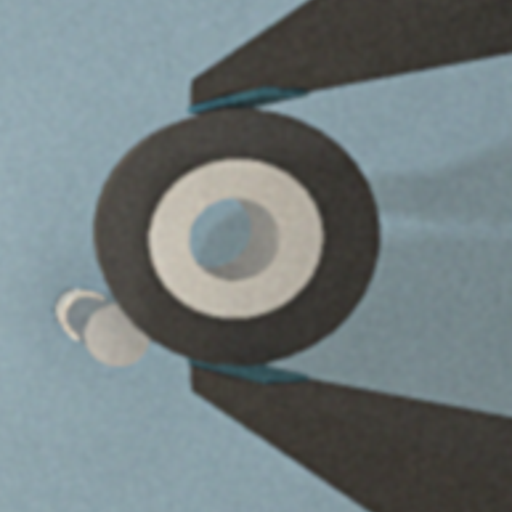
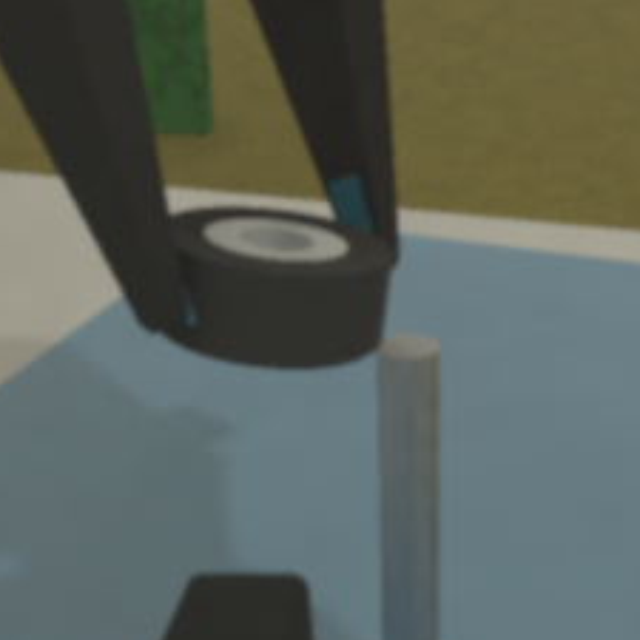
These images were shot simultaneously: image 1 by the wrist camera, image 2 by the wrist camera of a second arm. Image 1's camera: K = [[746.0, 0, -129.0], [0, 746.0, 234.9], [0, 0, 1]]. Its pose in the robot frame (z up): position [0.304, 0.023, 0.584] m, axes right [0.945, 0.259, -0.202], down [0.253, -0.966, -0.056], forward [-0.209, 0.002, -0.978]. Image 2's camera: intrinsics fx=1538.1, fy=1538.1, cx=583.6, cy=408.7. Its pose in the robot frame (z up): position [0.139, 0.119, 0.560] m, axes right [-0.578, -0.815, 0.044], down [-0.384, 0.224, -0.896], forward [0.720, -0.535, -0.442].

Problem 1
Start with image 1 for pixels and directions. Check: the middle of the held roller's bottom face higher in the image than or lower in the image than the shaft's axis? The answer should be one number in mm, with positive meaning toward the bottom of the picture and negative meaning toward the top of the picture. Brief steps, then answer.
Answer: Leading end at [211, 230], shaft at [117, 335]
Gap along the axis ≈ 3.3 mm
Pushed straight on, it lands at [205, 231]
Its miss has a component of 104.4 px toward the top of the picture
Scale that way ≈ 6.81 px/mm
Offset = 104.4 / 6.81 = 15.3 mm
Answer: -15.3

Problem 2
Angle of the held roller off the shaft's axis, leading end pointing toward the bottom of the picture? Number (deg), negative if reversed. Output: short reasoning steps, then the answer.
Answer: Leading end at [211, 230]
10 mm back along its center line: [227, 236]
If it were straight, that would be at [230, 225]
The difference has a component of 11.7 px toward the bottom of the picture
At about 7.75 px/mm, that's 11.7 / 7.75 = 1.5 mm
Its rear end leans asin(1.5 / 10) = 9° that way, so its leading end points toward the top of the picture
Answer: -9

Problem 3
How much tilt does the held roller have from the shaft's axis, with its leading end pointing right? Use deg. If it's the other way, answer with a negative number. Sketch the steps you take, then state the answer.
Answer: Leading end at [211, 230]
10 mm back along its center line: [227, 236]
If it were straight, that would be at [230, 225]
The difference has a component of 2.7 px left
At about 8.36 px/mm, that's 2.7 / 8.36 = 0.3 mm
Its rear end leans asin(0.3 / 10) = 2° that way, so its leading end points right
Answer: 2

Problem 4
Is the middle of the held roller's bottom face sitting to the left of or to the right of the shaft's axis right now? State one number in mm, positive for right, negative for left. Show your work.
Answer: Leading end at [211, 230], shaft at [117, 335]
Gap along the axis ≈ 3.3 mm
Pushed straight on, it lands at [205, 231]
Its miss has a component of 90.9 px right
Scale that way ≈ 7.18 px/mm
Offset = 90.9 / 7.18 = 12.7 mm
Answer: 12.7

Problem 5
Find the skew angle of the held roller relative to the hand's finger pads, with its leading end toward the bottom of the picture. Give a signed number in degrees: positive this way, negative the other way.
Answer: -5
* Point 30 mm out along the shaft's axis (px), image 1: [150, 356]
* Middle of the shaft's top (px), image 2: [408, 346]
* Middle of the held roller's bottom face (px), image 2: [267, 330]
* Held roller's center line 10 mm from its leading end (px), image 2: [274, 262]
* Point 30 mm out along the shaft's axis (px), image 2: [407, 145]
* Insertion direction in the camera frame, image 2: [-0.04, 0.90, 0.44]
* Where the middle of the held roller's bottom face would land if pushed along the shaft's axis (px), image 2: [269, 351]
